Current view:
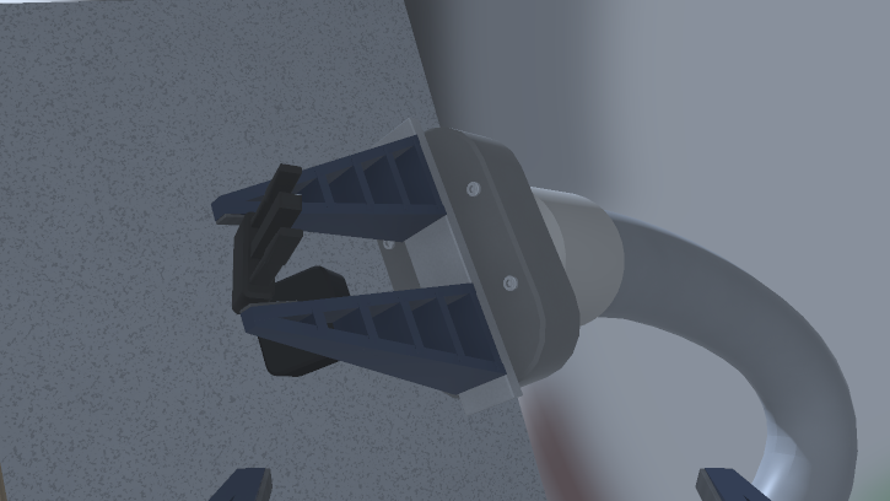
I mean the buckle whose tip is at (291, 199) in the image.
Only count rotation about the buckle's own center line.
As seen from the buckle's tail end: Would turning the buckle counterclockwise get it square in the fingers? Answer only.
No
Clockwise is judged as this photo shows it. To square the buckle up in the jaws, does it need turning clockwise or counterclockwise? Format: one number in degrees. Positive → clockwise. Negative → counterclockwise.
-16
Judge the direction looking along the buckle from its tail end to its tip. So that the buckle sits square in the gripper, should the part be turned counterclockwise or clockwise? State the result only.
Clockwise
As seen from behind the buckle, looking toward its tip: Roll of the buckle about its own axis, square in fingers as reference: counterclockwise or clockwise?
Counterclockwise
